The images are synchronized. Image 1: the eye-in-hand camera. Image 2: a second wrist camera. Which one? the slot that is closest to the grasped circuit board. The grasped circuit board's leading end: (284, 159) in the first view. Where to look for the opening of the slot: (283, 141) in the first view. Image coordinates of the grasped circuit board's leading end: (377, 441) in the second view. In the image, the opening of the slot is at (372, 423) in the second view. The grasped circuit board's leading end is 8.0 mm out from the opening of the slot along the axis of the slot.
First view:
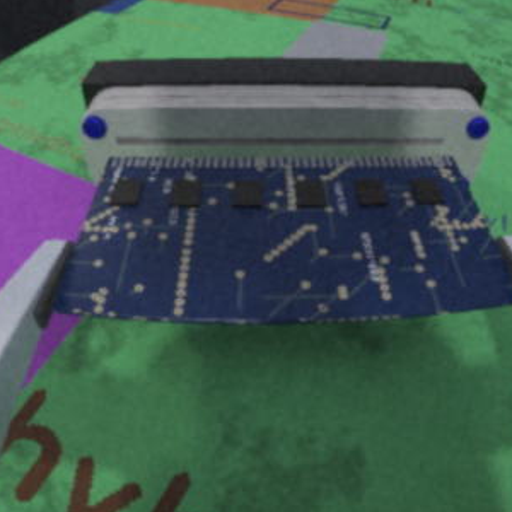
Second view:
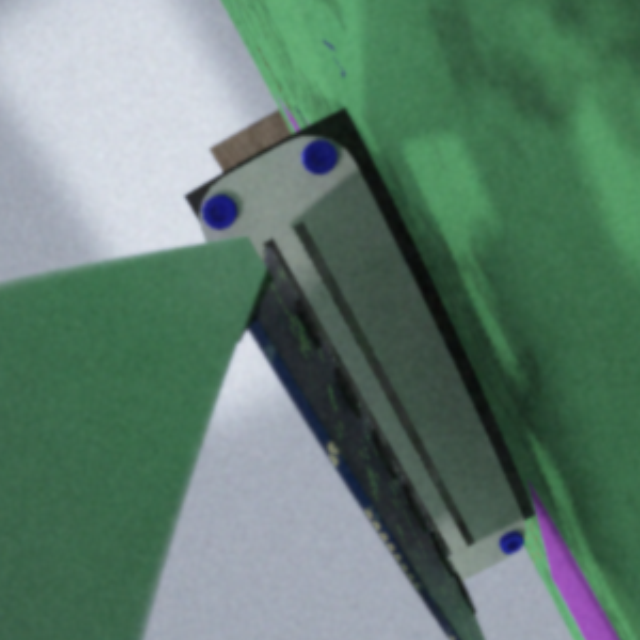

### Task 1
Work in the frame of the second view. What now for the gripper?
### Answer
It's lined up and straight, so slide it straight in.
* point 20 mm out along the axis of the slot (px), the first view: (287, 192)
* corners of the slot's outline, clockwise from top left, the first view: (120, 137), (439, 137), (437, 144), (122, 144)
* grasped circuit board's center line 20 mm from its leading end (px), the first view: (289, 216)
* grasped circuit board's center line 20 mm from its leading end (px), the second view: (394, 494)
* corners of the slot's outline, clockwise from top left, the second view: (266, 250), (276, 244), (450, 550), (442, 554)
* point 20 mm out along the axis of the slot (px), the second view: (388, 471)
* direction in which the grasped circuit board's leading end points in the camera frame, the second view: [-0.13, -0.39, 0.91]
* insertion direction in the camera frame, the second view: [-0.13, -0.38, 0.91]
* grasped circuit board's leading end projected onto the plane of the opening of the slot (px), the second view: (371, 423)
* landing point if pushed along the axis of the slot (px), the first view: (283, 141)
